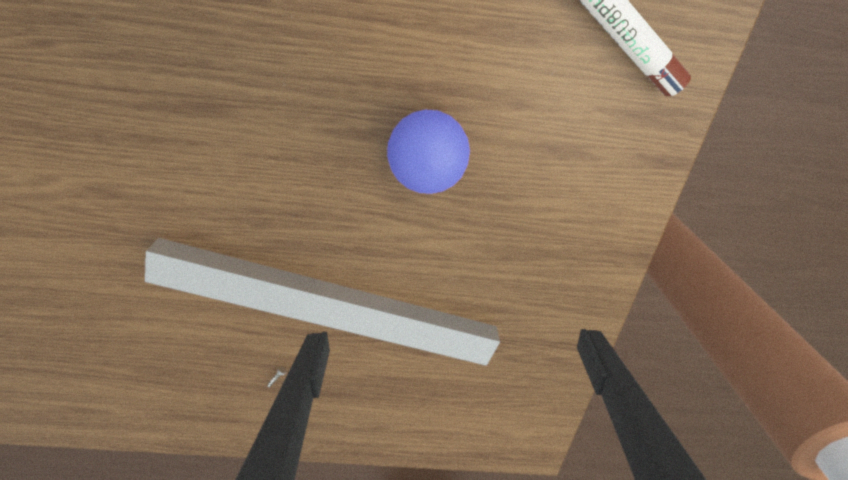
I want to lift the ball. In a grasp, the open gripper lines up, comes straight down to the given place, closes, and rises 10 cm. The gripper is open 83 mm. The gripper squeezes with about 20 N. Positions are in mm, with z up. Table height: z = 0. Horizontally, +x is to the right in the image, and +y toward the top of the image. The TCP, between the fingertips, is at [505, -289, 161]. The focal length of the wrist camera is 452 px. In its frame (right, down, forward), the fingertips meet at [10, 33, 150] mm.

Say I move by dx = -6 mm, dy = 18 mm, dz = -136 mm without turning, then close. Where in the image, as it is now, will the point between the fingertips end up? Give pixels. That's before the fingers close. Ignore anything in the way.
[429, 148]

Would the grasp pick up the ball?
Yes

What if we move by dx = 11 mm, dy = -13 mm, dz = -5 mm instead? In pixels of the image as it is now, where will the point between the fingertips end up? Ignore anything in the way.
[482, 356]

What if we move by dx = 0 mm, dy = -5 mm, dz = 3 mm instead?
[453, 356]

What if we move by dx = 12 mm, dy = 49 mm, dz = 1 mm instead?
[501, 208]

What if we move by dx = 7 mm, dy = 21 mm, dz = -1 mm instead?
[476, 285]
